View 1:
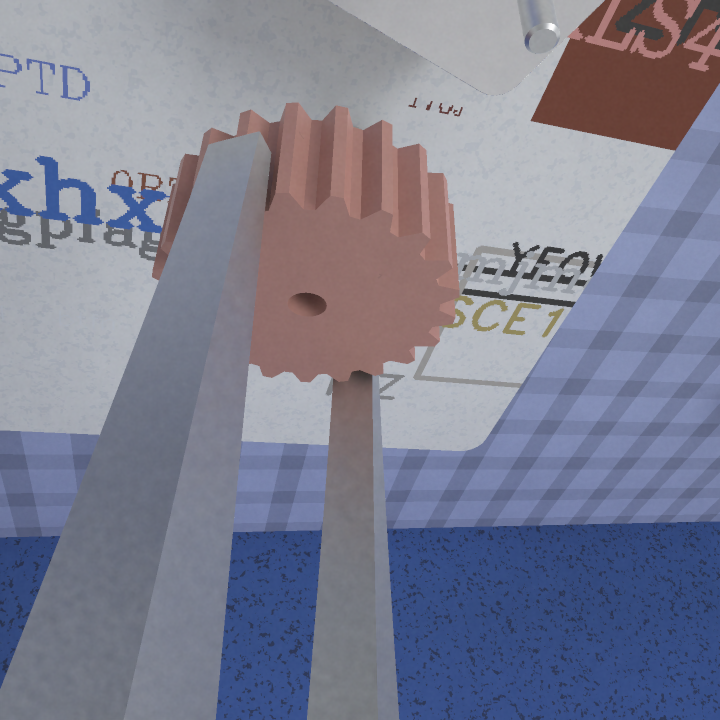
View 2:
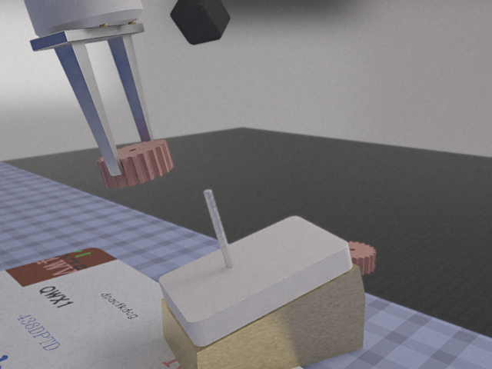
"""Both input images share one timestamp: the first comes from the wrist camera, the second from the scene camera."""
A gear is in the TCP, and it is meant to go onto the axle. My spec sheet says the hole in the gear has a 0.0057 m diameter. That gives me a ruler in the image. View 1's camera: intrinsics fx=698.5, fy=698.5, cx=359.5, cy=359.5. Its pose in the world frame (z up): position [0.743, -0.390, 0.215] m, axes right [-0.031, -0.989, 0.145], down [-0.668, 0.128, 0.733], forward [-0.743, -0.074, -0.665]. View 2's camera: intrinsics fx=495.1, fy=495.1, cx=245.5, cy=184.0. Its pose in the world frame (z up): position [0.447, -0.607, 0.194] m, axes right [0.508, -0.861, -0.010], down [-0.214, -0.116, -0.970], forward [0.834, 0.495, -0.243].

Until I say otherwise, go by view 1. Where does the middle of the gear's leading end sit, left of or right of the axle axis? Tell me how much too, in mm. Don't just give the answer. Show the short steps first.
Leading end at [313, 220], axle at [542, 41]
Gap along the axis ≈ 19.6 mm
Pushed straight on, it lands at [317, 132]
Its miss has a component of 230.2 px left
Scale that way ≈ 6.24 px/mm
Offset = 230.2 / 6.24 = 36.9 mm
Final answer: left, 36.9 mm
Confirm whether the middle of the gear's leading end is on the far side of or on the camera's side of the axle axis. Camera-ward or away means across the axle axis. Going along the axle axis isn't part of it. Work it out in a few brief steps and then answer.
View 1: leading end at [313, 220], axle at [542, 41]
View 2: leading end at [139, 175], axle at [207, 190]
Let g be the gap along the axis, d the offset away from view 1's camera, and s the offset to the right in view 1
s ≈ -36.9 mm
In view 1 it looks 14.7 mm out along the axis: 0.62 g + 0.76 d + 0.2 s = 14.7
In view 2 it looks 21.5 mm out along the axis: 0.94 g - 0.28 d - 0.18 s = 21.5
Solving: g = 19.7 mm, d = 13.0 mm
Final answer: far side
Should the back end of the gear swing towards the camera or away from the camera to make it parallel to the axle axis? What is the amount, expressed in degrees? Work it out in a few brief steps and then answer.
If it were straight, the gear would be seen about 49° from end-on
It's seen about 46° from end-on
Its back end leans 49 - 46 = 3° towards the camera, so its leading end points away from the camera
Final answer: away, 3 deg
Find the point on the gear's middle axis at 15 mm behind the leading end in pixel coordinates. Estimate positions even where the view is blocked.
[307, 295]
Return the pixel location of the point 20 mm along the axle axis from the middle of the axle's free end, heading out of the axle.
[561, 136]
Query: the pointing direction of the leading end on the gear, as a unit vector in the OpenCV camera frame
[0.02, -0.84, 0.54]
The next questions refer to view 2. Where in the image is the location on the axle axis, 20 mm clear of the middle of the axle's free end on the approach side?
[198, 161]
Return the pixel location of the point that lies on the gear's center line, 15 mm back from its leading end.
[132, 153]
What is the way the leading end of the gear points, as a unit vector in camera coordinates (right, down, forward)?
[0.24, 0.93, 0.29]
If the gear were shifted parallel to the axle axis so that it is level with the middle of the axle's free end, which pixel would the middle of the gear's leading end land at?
[149, 203]
